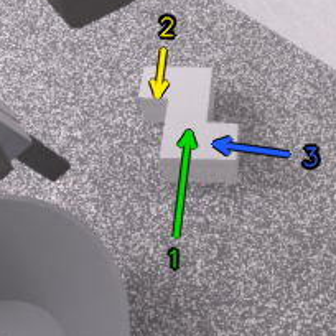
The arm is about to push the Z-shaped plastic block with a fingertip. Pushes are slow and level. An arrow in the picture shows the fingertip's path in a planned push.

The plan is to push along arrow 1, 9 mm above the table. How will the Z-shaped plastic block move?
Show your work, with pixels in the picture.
The push goes from (176, 235) to (188, 132).
In the picture, it goes mostly up.
The center of mass is at (189, 122). Projected to the push's height, it's at (190, 127).
The push's line passes through the center of mass.
Pushing up, through the center of mass, slides it with almost no turn.
Answer: It slides along with almost no turn.
